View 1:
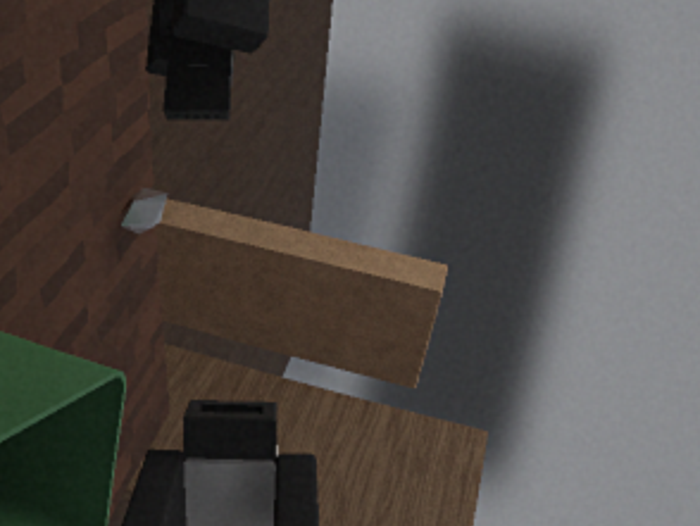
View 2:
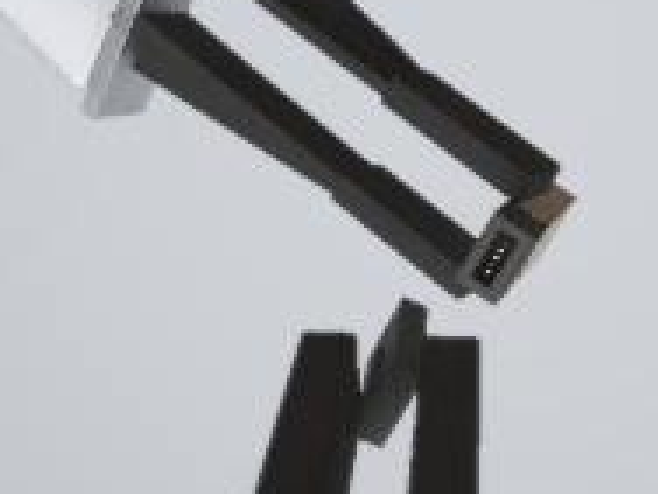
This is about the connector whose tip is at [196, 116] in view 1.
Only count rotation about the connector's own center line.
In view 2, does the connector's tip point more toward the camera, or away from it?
away
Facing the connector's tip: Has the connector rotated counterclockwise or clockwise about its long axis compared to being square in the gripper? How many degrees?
counterclockwise, 26 degrees
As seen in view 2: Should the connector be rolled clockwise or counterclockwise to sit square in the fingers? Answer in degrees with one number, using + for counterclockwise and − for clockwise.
+26
